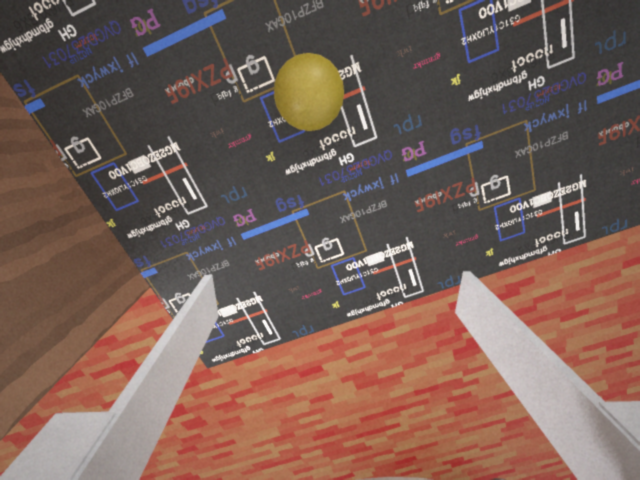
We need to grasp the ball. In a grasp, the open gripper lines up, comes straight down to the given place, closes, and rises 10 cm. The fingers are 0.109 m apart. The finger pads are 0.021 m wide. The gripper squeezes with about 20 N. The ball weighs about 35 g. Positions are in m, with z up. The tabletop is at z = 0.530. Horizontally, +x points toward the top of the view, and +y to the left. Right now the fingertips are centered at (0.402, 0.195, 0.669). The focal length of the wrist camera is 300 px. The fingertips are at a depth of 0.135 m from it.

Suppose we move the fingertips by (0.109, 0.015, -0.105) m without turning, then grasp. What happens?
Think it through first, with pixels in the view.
Open fingertips: (219, 57) and (390, 57)
Their height above the table: 0.034 m
Way in: clear.
The fingers overlap it by 0.012 m from their tips.
They meet a corner or a slope.
That's too steep for friction to hold.
Answer: It slips out of the fingers as they lift.

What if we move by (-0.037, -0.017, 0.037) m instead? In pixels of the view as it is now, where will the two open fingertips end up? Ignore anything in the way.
(244, 432) and (529, 426)

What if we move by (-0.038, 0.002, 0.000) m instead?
(220, 361) and (440, 357)

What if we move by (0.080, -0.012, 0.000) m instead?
(221, 98) and (529, 97)

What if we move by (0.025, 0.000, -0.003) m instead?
(210, 240) and (464, 237)

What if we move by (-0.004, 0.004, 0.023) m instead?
(186, 336) and (472, 331)

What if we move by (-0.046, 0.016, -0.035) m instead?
(217, 328) and (394, 325)

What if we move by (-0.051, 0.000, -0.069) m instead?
(253, 303) and (403, 301)

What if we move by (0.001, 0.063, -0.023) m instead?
(105, 269) and (317, 267)
